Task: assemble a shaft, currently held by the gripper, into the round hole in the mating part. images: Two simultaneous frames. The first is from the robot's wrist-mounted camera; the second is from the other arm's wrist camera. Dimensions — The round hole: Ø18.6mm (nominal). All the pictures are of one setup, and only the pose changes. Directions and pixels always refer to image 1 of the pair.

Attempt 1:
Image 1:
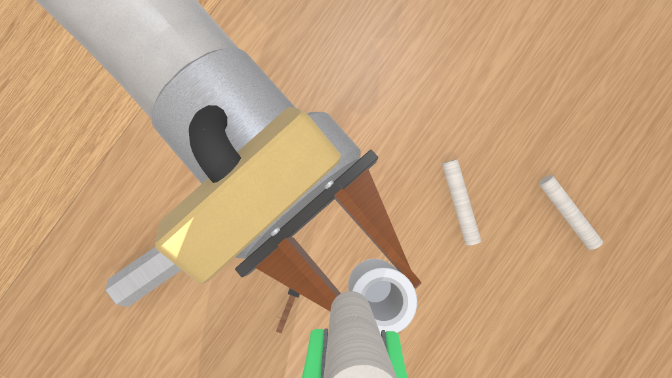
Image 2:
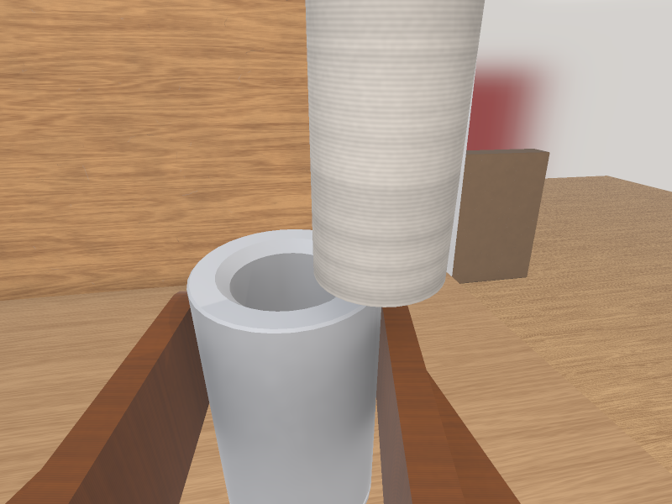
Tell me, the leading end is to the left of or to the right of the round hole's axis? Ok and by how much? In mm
left, 15.7 mm
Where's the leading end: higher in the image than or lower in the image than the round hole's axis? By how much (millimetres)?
lower, 3.5 mm
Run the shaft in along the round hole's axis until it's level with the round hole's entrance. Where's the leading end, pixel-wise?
(350, 309)

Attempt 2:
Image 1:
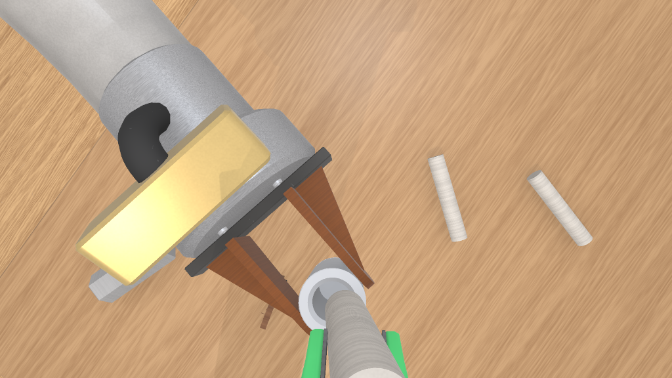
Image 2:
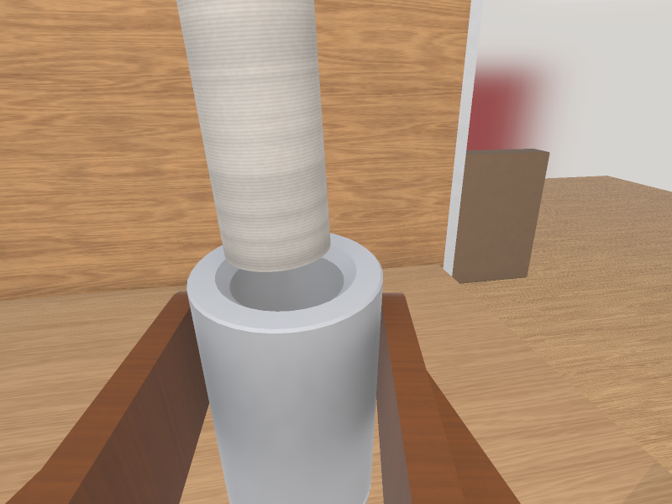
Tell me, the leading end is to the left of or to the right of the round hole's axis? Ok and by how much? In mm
right, 5.9 mm
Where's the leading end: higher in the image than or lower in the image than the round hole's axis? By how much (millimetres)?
lower, 3.3 mm
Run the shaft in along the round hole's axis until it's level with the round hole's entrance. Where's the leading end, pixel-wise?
(345, 309)

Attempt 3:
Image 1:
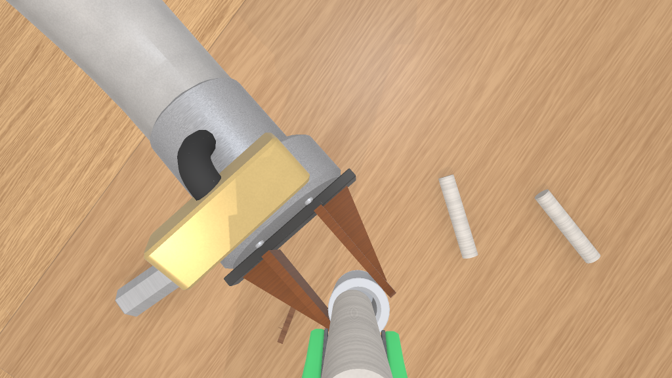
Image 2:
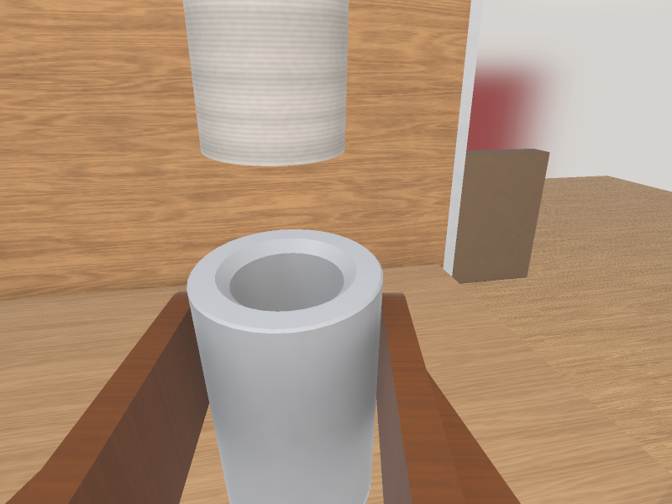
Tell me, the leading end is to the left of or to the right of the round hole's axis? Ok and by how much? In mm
left, 3.0 mm
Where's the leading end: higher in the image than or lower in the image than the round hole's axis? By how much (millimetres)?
higher, 3.2 mm
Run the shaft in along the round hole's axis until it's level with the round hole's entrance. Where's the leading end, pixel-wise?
(352, 302)

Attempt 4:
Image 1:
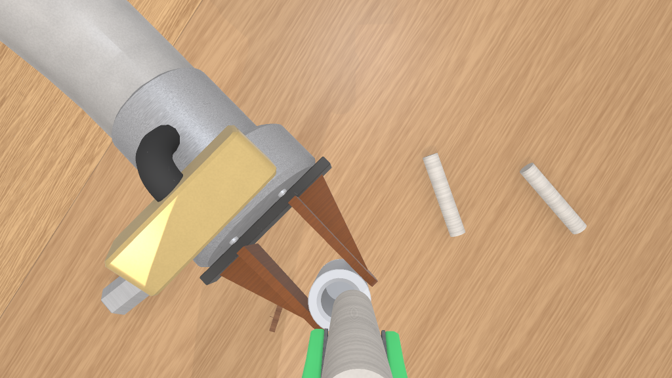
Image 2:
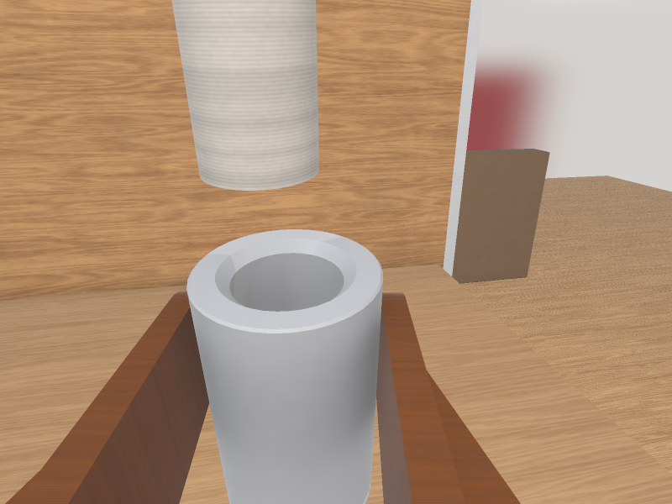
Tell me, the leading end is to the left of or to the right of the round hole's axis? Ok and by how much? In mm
right, 6.3 mm
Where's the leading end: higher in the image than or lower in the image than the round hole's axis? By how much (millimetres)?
lower, 0.9 mm
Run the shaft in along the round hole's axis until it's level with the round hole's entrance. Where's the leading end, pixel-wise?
(352, 303)

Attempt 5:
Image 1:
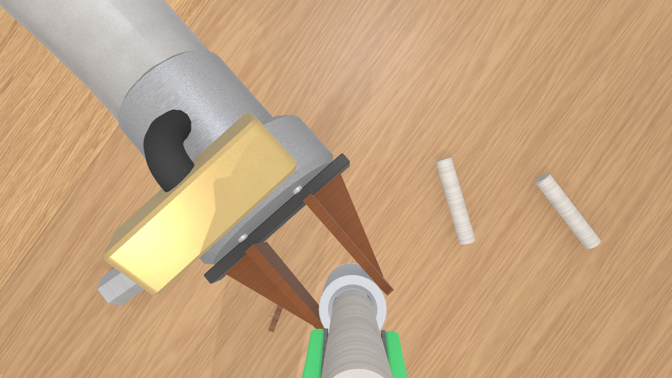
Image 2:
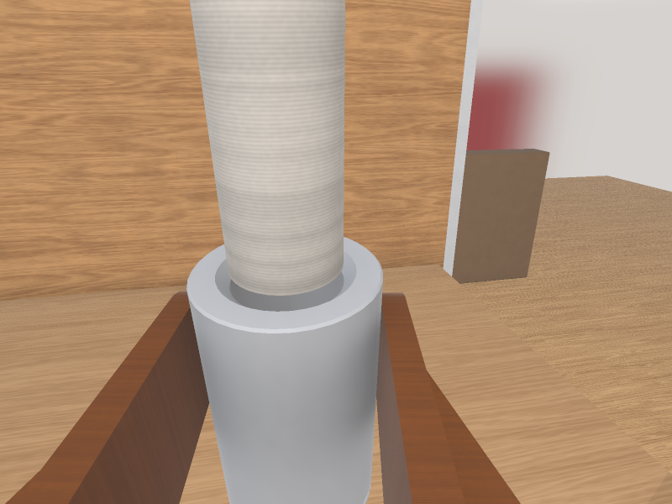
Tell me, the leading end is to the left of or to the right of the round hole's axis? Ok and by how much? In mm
0.0 mm
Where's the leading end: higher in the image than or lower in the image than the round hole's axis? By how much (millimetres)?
0.0 mm
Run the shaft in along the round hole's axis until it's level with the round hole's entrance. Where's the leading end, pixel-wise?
(352, 309)

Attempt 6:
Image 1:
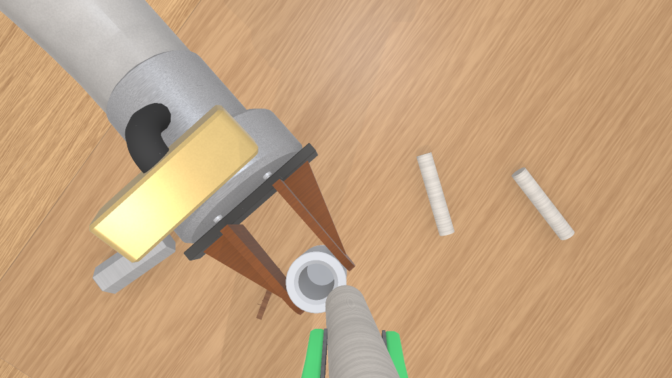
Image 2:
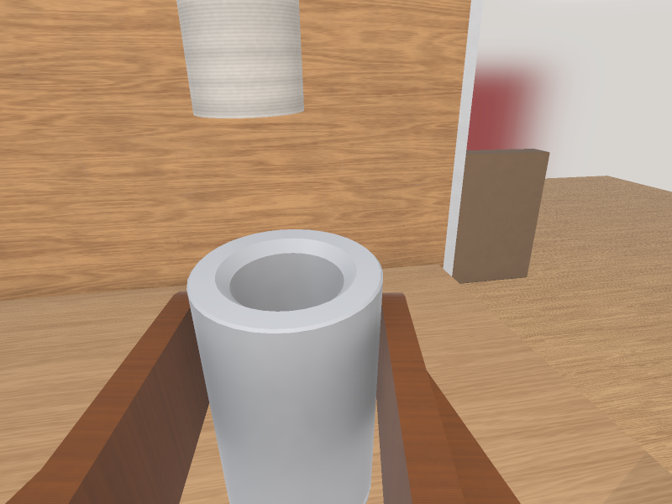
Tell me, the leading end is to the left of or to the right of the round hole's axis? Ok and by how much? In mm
right, 15.1 mm
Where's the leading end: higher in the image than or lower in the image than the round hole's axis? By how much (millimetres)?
lower, 6.9 mm
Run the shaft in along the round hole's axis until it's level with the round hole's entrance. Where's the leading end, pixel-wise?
(345, 296)
